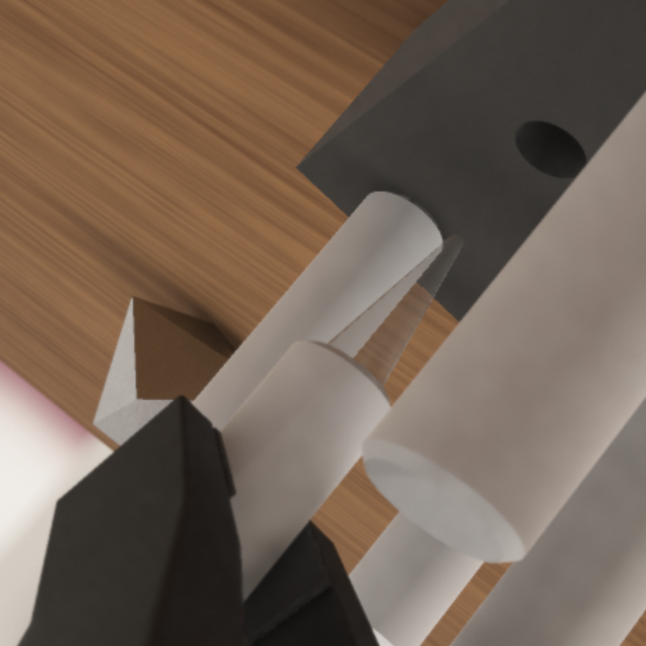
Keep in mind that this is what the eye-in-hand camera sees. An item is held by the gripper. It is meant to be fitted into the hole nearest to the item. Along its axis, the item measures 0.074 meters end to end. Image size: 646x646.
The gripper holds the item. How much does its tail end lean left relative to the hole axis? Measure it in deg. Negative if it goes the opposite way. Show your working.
Tip at [457, 239]
30 mm back along its center line: [300, 430]
If it were straight, that would be at [300, 430]
The difference has a component of 0.0 px left
At about 8.94 px/mm, that's 0.0 / 8.94 = 0.0 mm
Its tail end leans asin(0.0 / 30) = 0° that way
Answer: 0

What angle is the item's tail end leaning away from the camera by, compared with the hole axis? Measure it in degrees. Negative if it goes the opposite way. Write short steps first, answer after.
If it were straight, the item would be seen about 62° from end-on
It's seen about 62° from end-on
Its tail end leans 62 - 62 = 0°
Answer: 0

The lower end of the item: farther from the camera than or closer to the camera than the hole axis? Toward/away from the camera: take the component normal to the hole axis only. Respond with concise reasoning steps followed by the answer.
Tip at [457, 239], hole at [549, 150]
Gap along the axis ≈ 14.3 mm
Pushed straight in, it lands at [528, 153]
Its miss has a component of 14.4 px farther from the camera
Scale that way ≈ 5.22 px/mm
Offset = 14.4 / 5.22 = 2.8 mm
Answer: farther
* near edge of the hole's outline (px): [566, 131]
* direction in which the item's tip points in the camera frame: [0.65, -0.75, 0.14]
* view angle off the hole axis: 56°
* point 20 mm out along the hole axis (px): [447, 275]
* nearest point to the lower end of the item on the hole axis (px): [477, 238]
